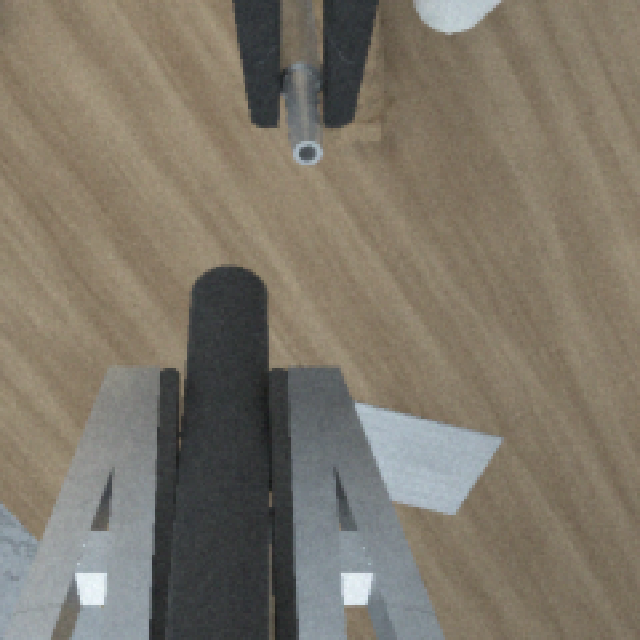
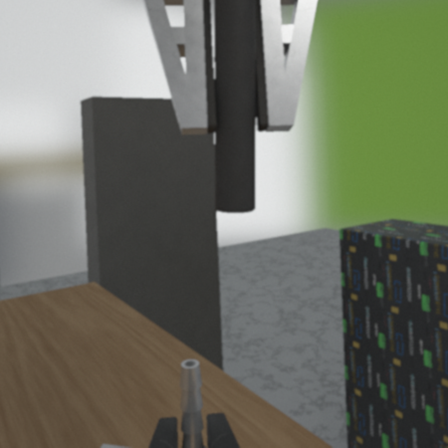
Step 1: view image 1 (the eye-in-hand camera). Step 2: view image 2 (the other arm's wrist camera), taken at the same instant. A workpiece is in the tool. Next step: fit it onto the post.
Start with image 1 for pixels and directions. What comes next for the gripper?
Move the workpiece 8.9 mm right and 2.0 mm away from the camera. Then guide it straight on.
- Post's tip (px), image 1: (307, 153)
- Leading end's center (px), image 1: (229, 294)
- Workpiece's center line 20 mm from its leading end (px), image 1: (224, 444)
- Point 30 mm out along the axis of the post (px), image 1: (325, 316)
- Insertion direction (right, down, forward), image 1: [0.00, -0.53, 0.85]
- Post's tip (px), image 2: (190, 363)
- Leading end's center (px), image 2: (235, 210)
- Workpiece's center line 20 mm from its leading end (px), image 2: (235, 98)
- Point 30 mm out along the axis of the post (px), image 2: (184, 202)
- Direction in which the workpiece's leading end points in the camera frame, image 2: [0.00, 1.00, 0.04]
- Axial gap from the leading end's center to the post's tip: 28.4 mm
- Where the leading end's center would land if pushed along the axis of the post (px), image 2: (239, 364)
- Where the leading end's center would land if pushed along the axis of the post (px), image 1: (228, 143)
